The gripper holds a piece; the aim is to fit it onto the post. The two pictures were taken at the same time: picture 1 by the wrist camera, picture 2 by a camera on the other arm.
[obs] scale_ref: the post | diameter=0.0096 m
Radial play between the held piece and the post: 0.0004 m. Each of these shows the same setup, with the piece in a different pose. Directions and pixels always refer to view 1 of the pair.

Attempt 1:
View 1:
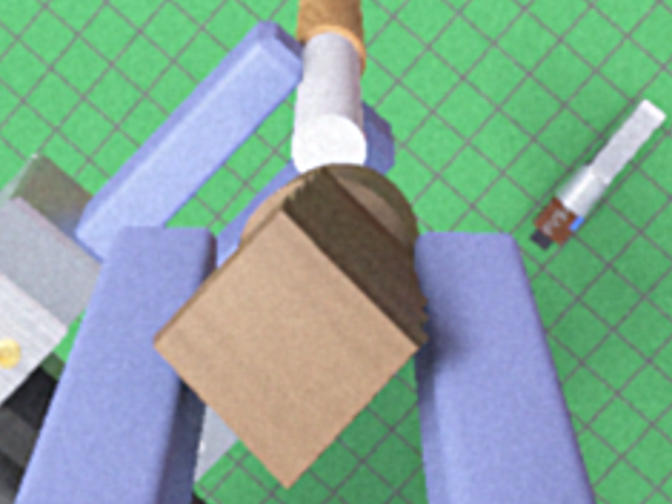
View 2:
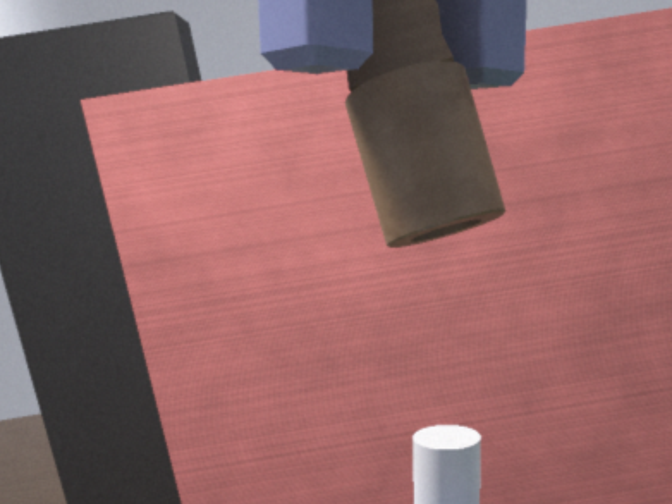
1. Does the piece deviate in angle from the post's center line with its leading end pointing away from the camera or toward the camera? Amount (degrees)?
away, 19 degrees
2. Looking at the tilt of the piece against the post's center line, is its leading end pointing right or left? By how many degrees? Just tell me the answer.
right, 5 degrees
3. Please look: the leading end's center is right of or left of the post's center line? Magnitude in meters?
right, 0.002 m
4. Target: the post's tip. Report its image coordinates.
(328, 150)

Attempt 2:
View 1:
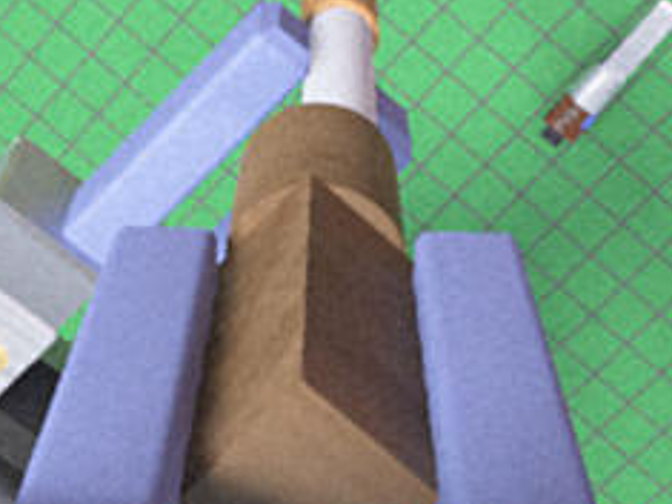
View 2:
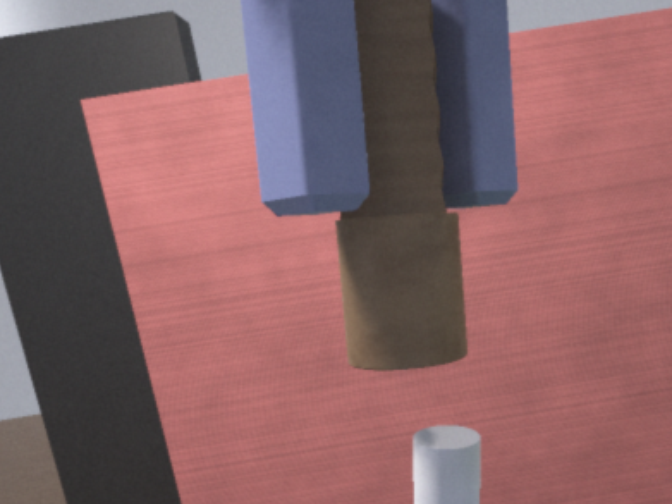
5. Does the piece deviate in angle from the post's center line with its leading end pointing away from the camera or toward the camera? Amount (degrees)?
away, 6 degrees
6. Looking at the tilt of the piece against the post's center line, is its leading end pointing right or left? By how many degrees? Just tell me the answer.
0 degrees
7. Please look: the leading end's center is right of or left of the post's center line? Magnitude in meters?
left, 0.002 m
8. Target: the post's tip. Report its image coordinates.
(339, 168)

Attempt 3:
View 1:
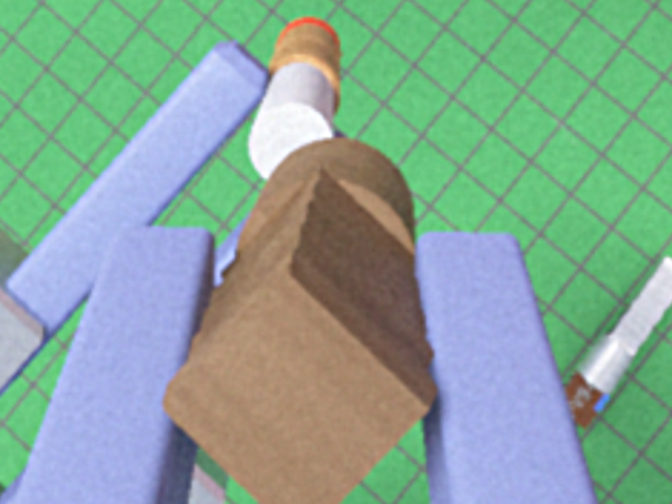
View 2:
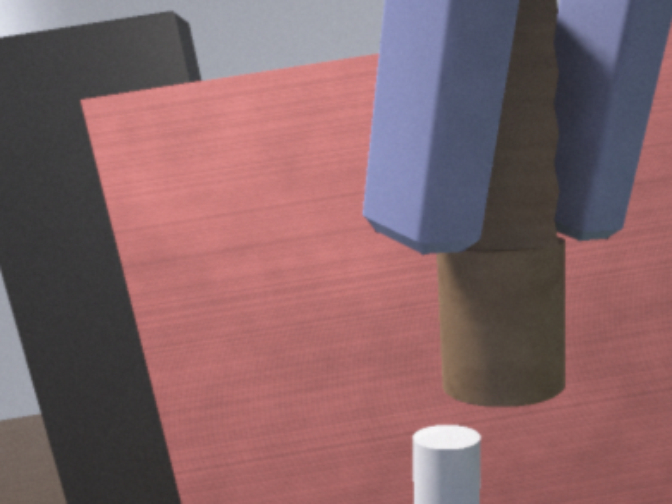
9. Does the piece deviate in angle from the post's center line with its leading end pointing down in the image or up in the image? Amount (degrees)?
0 degrees
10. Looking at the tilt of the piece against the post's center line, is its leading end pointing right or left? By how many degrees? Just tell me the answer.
right, 3 degrees
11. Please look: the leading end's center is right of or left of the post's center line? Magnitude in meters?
right, 0.005 m
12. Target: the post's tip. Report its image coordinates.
(290, 145)

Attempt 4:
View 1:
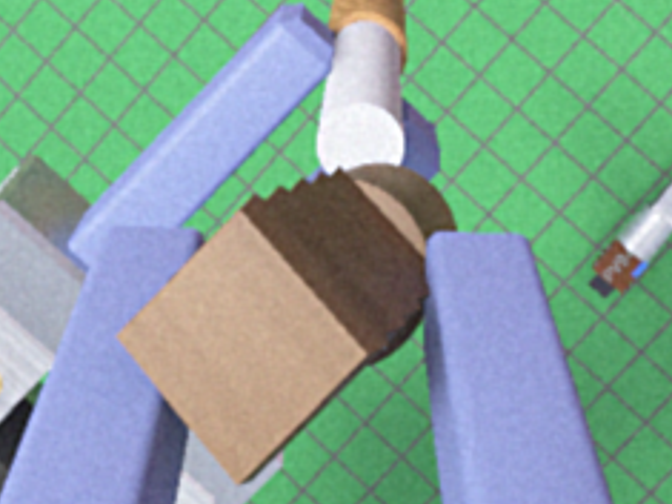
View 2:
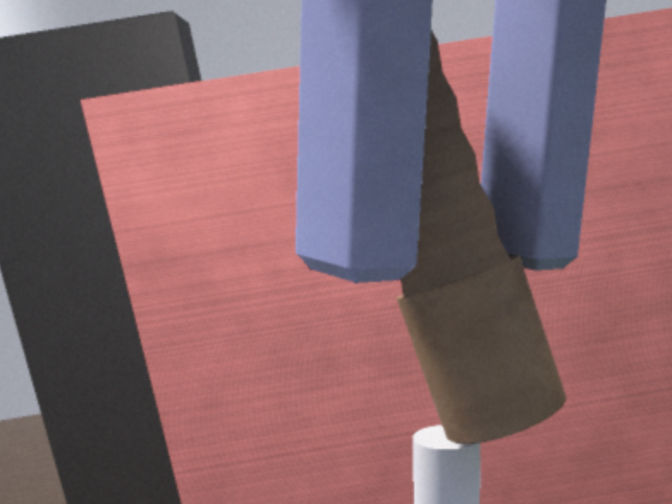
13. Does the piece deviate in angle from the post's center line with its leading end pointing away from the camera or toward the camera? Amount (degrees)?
away, 16 degrees
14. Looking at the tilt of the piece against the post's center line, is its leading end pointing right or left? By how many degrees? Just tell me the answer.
right, 11 degrees
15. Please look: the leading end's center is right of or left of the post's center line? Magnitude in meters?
right, 0.003 m
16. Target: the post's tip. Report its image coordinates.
(360, 145)

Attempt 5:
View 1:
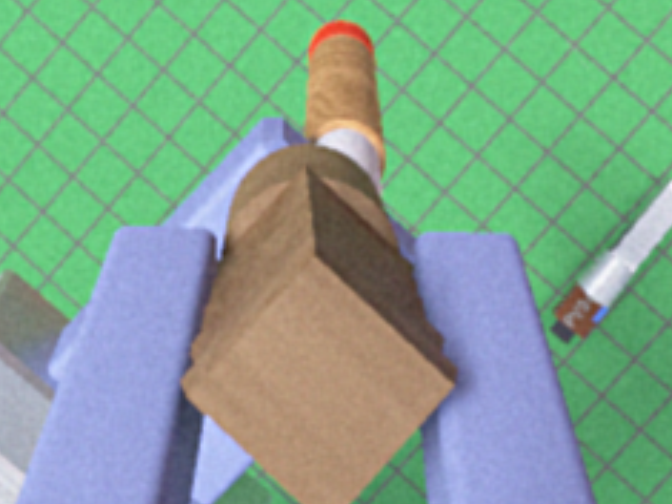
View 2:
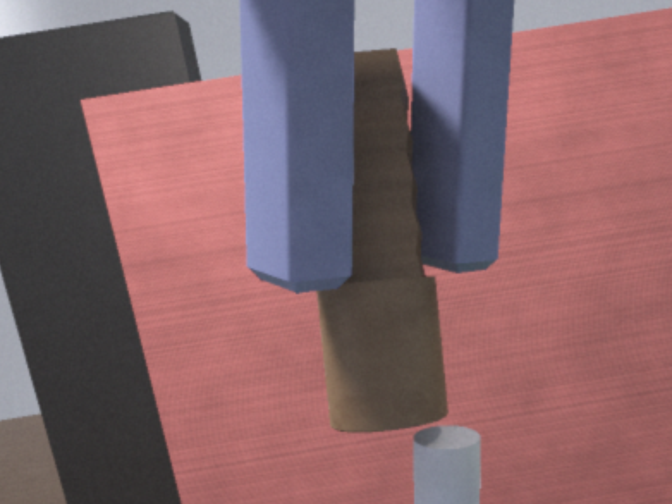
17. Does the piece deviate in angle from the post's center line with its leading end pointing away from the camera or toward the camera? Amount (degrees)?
away, 11 degrees
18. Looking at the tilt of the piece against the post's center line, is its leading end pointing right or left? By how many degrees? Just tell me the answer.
left, 2 degrees
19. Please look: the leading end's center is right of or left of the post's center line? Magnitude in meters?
left, 0.005 m
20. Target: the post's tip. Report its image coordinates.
(347, 279)

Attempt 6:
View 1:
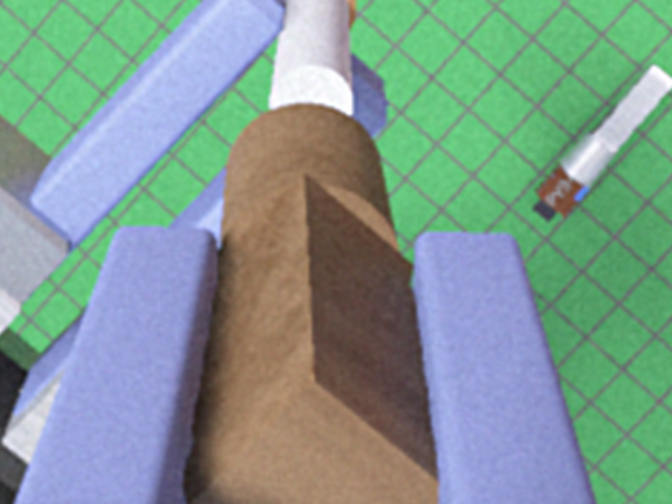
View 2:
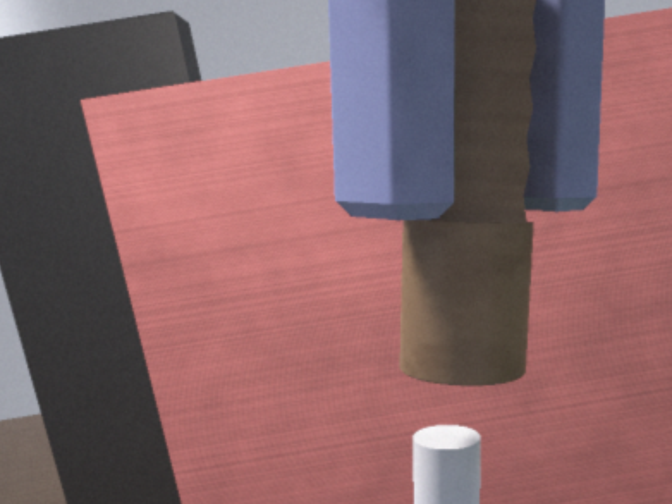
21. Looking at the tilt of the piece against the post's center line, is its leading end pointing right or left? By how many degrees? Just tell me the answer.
left, 3 degrees
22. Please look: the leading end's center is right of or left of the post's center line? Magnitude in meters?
0.000 m
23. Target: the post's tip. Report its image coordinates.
(311, 104)
